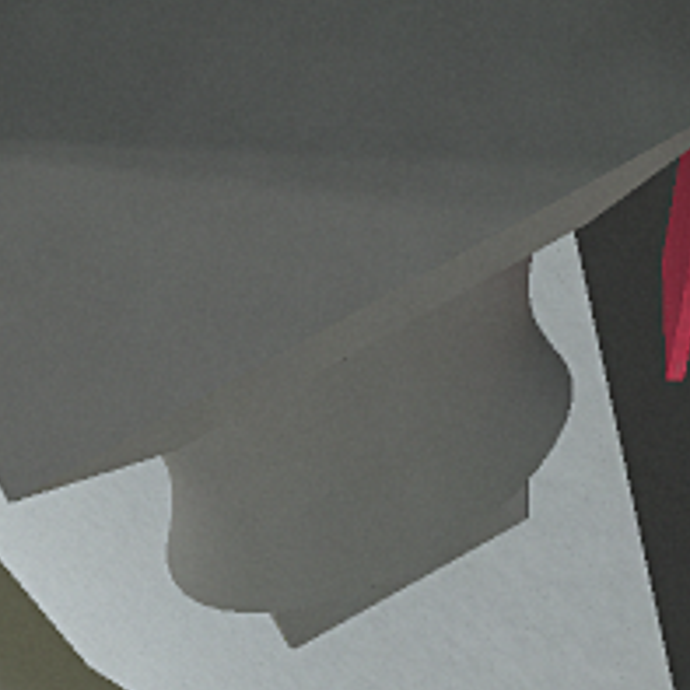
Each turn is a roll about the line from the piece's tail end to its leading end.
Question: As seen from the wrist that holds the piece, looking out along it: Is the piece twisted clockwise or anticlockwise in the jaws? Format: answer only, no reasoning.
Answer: Anticlockwise

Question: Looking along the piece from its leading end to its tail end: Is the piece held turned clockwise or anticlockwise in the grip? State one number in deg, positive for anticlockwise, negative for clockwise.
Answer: -30
